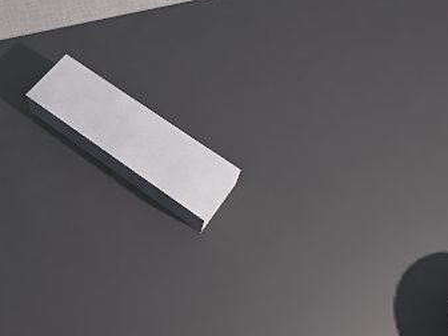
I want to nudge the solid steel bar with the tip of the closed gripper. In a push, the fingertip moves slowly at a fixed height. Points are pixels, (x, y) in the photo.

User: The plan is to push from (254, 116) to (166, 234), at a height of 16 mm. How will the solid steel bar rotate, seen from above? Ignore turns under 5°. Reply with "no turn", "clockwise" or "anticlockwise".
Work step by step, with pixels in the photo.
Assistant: In the photo, it goes mostly down.
The center of mass is at (130, 139).
The push's line passes right of the center of mass.
Pushing down, right of the center of mass, turns it clockwise.
Answer: clockwise
